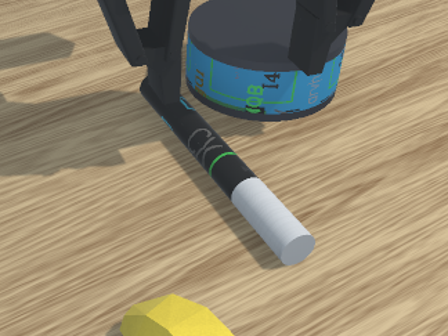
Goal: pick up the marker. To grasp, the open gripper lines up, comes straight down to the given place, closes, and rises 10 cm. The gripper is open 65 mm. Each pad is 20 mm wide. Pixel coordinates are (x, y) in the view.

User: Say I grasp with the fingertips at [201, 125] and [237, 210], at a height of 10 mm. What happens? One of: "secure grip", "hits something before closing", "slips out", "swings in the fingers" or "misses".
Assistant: hits something before closing
